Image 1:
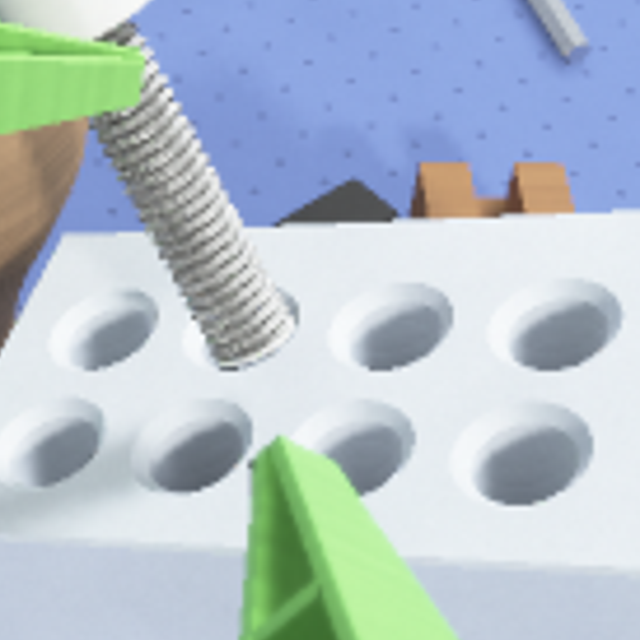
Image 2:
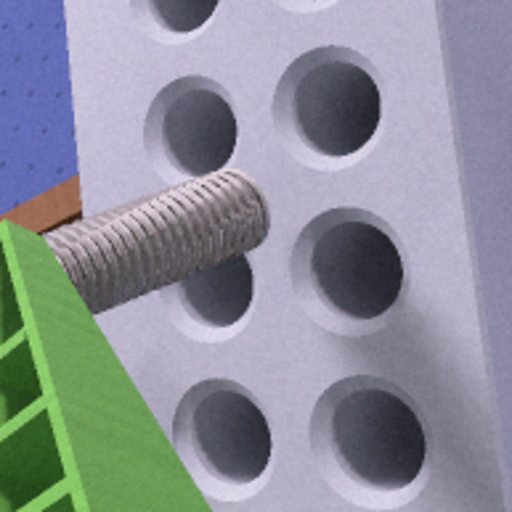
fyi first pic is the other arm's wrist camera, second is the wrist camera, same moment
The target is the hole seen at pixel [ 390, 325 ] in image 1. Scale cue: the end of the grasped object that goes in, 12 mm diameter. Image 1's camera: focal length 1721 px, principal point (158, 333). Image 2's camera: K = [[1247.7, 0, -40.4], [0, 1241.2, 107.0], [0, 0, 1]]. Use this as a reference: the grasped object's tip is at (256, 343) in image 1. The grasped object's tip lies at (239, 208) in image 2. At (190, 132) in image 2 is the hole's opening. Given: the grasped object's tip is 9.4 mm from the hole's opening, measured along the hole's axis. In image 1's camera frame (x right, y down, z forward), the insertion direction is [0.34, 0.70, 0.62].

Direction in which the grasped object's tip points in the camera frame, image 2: [0.81, -0.22, 0.54]
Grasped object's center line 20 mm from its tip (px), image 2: (132, 249)
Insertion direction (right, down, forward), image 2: [0.69, 0.07, 0.72]
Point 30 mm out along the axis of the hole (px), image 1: (330, 158)
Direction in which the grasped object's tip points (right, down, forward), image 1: [0.46, 0.83, 0.31]
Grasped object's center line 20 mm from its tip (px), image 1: (187, 215)
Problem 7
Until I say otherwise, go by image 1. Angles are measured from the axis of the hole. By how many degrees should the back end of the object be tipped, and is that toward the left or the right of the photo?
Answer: 5°, toward the right.
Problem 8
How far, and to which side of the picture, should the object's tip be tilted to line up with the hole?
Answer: 5° to the left
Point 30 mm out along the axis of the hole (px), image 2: (64, 120)
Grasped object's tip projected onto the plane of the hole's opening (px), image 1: (277, 392)
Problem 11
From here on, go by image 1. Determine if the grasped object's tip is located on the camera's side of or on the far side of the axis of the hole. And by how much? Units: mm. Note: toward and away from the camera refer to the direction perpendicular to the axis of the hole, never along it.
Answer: 4.3 mm to the camera's side
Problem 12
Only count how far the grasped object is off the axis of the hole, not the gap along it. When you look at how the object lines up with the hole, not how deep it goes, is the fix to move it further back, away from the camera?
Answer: Yes
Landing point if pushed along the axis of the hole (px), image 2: (274, 209)
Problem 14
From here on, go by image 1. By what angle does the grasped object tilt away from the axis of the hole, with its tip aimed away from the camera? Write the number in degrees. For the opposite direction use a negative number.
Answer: -20
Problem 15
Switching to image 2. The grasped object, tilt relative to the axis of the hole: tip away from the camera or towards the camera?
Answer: Towards
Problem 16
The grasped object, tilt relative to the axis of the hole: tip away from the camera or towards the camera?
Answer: Towards
